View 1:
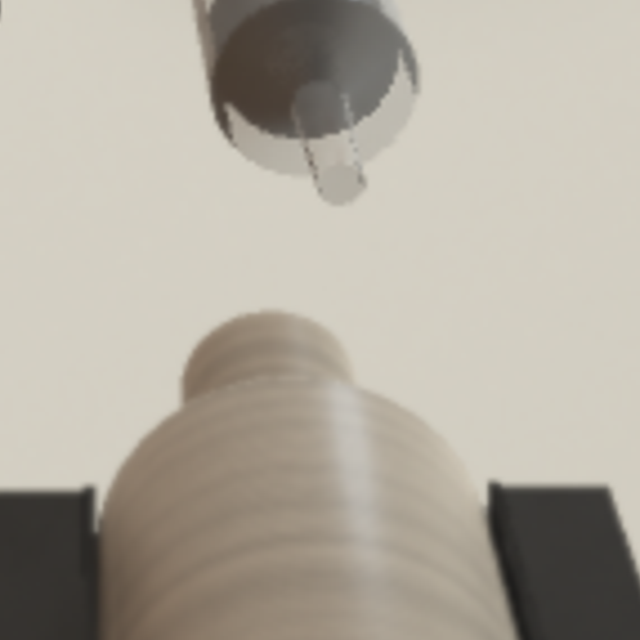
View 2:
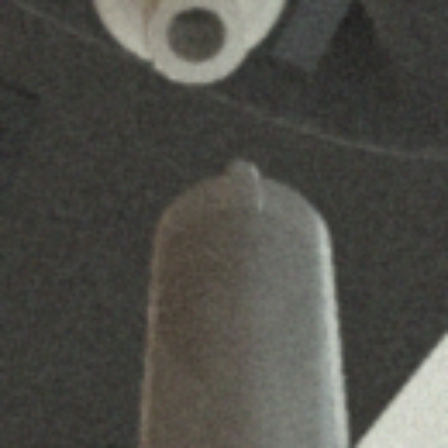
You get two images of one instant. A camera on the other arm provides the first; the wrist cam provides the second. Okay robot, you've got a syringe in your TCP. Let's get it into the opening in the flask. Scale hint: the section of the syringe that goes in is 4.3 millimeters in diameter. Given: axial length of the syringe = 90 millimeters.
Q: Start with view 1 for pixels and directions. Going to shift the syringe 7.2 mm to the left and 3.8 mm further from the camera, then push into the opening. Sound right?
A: Not yet. Swing the syringe's tail end 4 degrees further from the camera, pivoting on its tip. Then make that move, and guide it straight in.
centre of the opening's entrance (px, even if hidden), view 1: (268,385)
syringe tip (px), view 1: (340,184)
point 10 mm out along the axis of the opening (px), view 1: (257,304)
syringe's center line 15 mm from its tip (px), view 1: (313,81)
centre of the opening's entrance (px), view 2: (196,35)
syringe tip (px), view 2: (240,175)
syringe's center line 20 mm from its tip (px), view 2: (241,288)
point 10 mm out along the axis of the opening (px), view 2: (201,74)
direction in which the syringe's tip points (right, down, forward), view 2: [0.11, -0.32, 0.94]
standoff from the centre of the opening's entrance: 17.9 mm
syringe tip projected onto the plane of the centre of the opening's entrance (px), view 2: (228,98)
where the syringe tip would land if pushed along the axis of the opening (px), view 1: (369,318)
